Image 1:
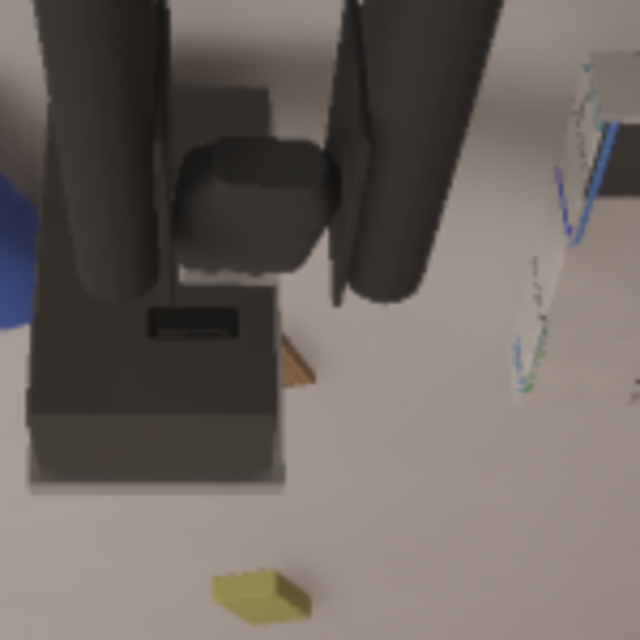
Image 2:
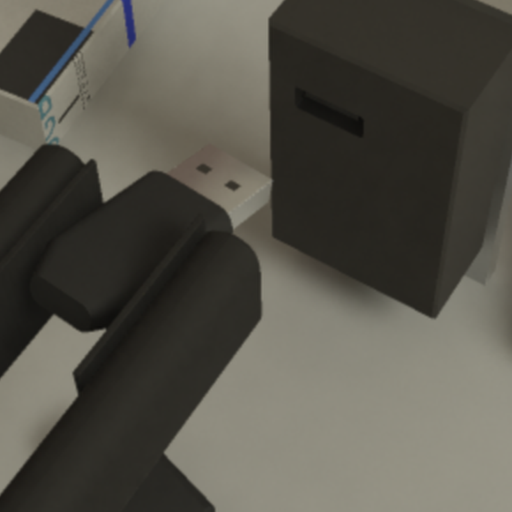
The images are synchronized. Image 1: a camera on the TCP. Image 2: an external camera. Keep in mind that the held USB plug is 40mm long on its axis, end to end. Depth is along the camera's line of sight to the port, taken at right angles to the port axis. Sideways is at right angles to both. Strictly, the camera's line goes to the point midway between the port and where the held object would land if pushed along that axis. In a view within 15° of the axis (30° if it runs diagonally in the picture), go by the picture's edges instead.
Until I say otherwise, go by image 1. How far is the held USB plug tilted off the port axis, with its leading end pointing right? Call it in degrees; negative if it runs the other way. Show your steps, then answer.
Leading end at (228, 267)
30 mm back along its center line: (257, 193)
If it were straight, that would be at (233, 116)
The difference has a component of 24.0 px right
At about 9.83 px/mm, that's 24.0 / 9.83 = 2.4 mm
Its tail end leans asin(2.4 / 30) = 5° that way, so its leading end points left
Final answer: -5
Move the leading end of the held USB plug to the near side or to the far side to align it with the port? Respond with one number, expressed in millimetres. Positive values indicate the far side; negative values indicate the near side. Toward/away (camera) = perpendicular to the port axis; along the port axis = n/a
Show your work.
Image 1: leading end at (228, 267), port at (193, 323)
Image 2: leading end at (239, 172), port at (328, 112)
Let g be the gap along the axis, d the offset away from image 1's camera, and s the offset to the right in image 1
s ≈ 4.5 mm
In image 1 it looks 6.9 mm out along the axis: 0.49 g + 0.87 d - 0.02 s = 6.9
In image 2 it looks 15.2 mm out along the axis: 0.83 g + 0.52 d + 0.2 s = 15.2
Solving: g = 18.8 mm, d = -2.6 mm
Final answer: 2.6
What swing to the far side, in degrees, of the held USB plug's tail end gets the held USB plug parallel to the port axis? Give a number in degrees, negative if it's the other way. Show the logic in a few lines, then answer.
Leading end at (228, 267)
30 mm back along its center line: (257, 193)
If it were straight, that would be at (233, 116)
The difference has a component of 68.2 px to the near side
At about 7.66 px/mm, that's 68.2 / 7.66 = 8.9 mm
Its tail end leans asin(8.9 / 30) = 17° that way, so its leading end points to the far side
Final answer: 17
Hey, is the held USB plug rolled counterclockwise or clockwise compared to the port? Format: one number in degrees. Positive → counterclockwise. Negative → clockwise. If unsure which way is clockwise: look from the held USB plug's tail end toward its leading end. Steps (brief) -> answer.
Across its leading end, its midline runs from (179, 265) to (276, 269)
Matched to the port, that would run from (179, 265) to (276, 269)
So it's rolled about 0°
Final answer: 0
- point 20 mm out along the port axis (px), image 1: (192, 244)
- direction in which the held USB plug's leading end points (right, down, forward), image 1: [-0.08, -0.01, 1.00]
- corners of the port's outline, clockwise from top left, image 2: (294, 85), (364, 118), (362, 139), (294, 106)
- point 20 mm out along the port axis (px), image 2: (260, 200)
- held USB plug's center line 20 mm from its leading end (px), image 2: (154, 234)
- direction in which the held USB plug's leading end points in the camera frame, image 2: [0.58, -0.45, 0.68]
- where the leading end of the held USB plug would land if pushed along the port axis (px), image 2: (304, 90)
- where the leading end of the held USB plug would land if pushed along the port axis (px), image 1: (225, 339)
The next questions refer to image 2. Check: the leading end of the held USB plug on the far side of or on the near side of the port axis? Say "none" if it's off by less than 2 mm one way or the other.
none
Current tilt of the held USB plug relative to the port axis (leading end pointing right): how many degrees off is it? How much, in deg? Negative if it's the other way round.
11
